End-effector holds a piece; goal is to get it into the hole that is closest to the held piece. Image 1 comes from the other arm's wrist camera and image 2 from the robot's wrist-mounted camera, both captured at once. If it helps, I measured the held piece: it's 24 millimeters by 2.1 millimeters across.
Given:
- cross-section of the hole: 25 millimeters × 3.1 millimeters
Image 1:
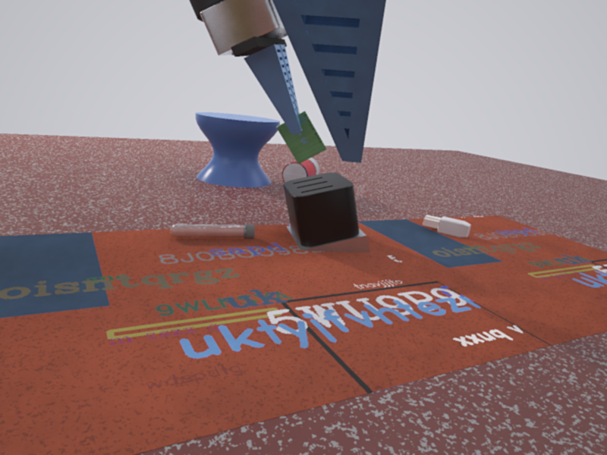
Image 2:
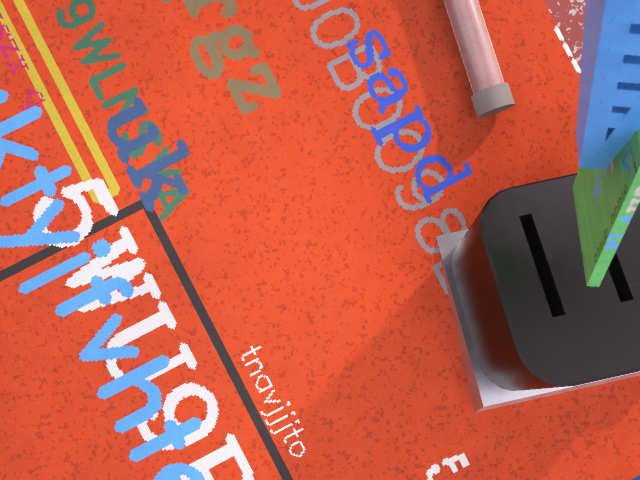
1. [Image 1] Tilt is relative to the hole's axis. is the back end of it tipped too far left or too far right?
left

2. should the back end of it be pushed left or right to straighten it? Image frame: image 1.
right

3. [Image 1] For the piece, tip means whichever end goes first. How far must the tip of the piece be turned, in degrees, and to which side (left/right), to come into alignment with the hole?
21 degrees, left

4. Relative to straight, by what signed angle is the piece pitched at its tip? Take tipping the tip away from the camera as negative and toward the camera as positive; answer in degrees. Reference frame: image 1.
-5°

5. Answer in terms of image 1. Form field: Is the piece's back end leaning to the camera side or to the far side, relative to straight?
The back end leans 5° to the camera side.
